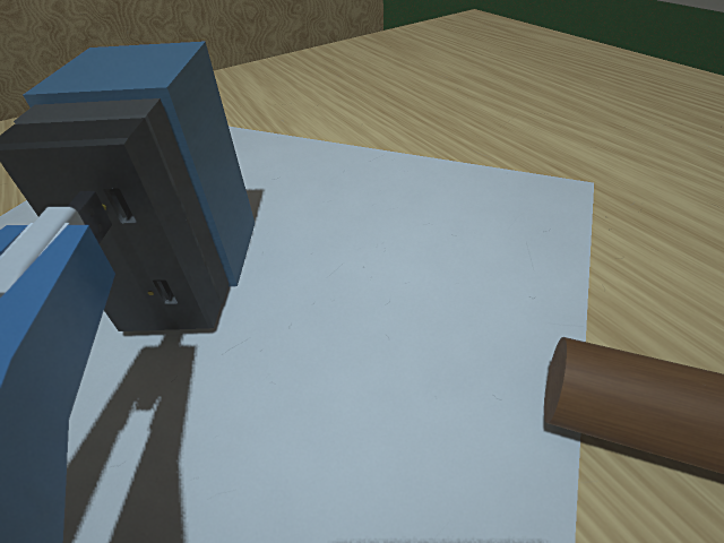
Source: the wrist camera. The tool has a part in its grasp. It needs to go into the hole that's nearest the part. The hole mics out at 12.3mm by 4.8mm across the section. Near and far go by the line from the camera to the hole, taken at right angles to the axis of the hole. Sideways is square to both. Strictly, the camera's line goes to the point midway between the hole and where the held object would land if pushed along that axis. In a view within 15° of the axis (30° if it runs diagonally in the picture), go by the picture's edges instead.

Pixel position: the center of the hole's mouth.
(120, 206)
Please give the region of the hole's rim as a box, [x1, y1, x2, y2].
[102, 188, 136, 223]
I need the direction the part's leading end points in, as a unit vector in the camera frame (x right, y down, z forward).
[0.00, -0.69, 0.72]
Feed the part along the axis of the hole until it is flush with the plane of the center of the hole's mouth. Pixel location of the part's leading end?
(101, 201)
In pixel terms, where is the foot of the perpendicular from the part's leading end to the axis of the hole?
(115, 213)
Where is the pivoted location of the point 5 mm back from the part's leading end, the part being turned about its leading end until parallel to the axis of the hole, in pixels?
(89, 218)
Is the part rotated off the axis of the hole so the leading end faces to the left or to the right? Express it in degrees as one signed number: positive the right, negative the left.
+0.2
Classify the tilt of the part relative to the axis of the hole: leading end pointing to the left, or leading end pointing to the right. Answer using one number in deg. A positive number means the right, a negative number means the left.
+0.2
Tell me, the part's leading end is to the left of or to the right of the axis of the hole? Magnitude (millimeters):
left, 5 mm
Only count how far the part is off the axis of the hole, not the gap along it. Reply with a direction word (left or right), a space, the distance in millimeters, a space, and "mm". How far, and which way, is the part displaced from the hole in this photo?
left 5 mm
